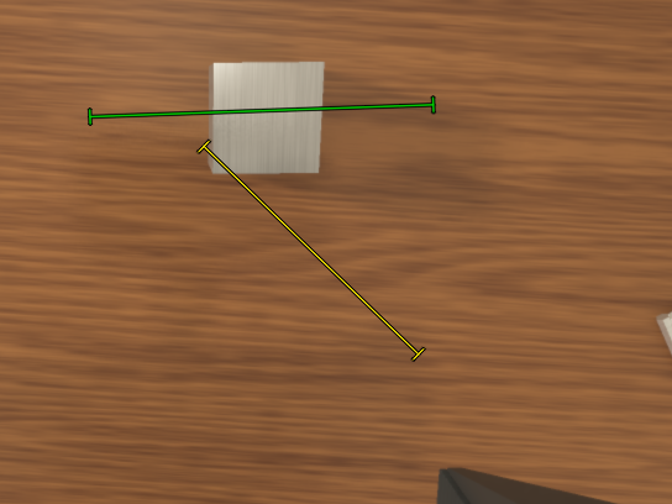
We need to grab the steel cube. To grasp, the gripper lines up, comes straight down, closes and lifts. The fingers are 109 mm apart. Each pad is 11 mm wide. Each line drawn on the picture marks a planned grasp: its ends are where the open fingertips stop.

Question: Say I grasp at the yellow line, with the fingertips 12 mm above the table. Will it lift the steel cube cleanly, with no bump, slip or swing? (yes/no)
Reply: no
